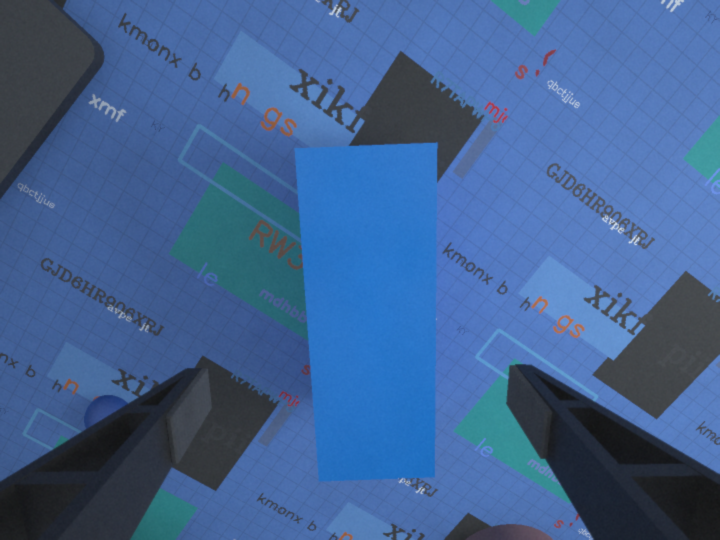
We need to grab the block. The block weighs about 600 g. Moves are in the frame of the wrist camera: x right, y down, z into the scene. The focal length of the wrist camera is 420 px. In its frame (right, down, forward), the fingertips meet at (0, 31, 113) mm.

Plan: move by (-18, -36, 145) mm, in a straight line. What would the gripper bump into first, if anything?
The block

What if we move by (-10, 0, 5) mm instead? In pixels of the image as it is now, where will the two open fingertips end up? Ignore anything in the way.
(181, 383) and (466, 379)

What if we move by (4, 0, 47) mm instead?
(263, 353) and (473, 350)

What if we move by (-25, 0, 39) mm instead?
(179, 357) and (401, 355)
